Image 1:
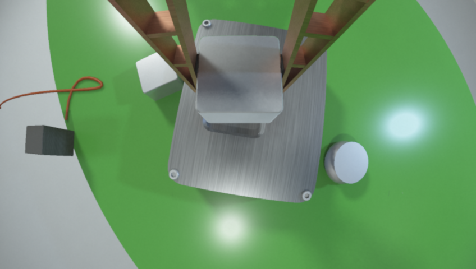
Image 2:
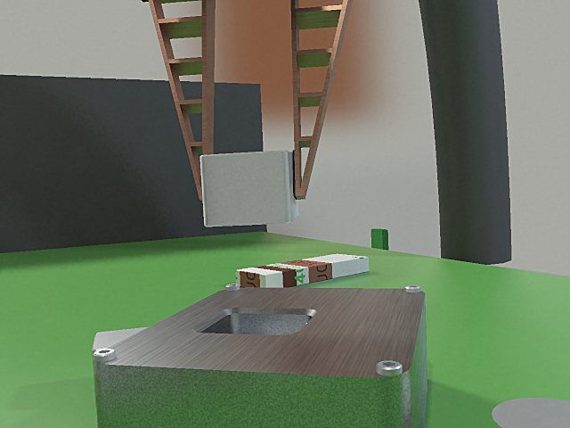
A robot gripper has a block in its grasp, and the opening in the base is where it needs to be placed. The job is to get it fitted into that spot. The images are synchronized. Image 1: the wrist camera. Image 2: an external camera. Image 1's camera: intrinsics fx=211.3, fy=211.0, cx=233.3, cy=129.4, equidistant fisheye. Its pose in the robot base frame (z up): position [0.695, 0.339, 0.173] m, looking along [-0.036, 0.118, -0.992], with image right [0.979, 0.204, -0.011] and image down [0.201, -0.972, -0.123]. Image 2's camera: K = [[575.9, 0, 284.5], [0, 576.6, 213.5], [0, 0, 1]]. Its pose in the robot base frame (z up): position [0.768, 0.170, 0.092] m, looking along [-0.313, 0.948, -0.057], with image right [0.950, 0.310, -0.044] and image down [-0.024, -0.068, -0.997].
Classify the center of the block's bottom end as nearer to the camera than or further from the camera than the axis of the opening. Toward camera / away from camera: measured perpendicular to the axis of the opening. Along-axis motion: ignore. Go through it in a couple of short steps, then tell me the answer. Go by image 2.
Image 2: leading end at [254, 221], opening at [257, 319]
Image 1: leading end at [239, 90], opening at [236, 104]
Let g be the gap along the axis, d the offset away from image 2's camera, and s the offset to the right in image 2
s ≈ 0.6 mm
In image 2 it looks 35.9 mm out along the axis: 0.97 g + 0.23 d = 35.9
In image 1 it looks 6.5 mm out along the axis: 0.24 g + 0.95 d + 0.17 s = 6.5
Solving: g = 37.7 mm, d = -2.8 mm
Answer: Nearer

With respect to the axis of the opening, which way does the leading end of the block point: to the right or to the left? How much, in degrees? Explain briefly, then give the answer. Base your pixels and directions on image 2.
Leading end at [254, 221]
20 mm back along its center line: [251, 167]
If it were straight, that would be at [251, 167]
The difference has a component of 0.6 px to the left
At about 2.72 px/mm, that's 0.6 / 2.72 = 0.2 mm
Its upper end leans asin(0.2 / 20) = 1° that way, so its leading end points to the right
Answer: Right, 1°

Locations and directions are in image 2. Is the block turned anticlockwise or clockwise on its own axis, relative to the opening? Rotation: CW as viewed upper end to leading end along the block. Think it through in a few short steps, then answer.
Across its leading end, its midline runs from [214, 223] to [294, 219]
Matched to the opening, that would run from [216, 222] to [292, 220]
So it's rolled about 9° anticlockwise
Answer: Anticlockwise
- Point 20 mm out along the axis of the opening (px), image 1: [236, 95]
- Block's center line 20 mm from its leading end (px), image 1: [239, 75]
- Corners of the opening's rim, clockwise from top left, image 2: [193, 331], [230, 308], [314, 309], [290, 334]
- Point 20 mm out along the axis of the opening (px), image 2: [254, 267]
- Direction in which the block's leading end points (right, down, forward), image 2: [0.05, 1.00, 0.07]
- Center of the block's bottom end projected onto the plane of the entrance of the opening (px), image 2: [258, 321]
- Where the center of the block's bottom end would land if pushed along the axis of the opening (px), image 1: [238, 108]

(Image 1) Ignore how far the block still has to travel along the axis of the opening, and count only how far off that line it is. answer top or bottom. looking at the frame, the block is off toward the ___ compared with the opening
bottom
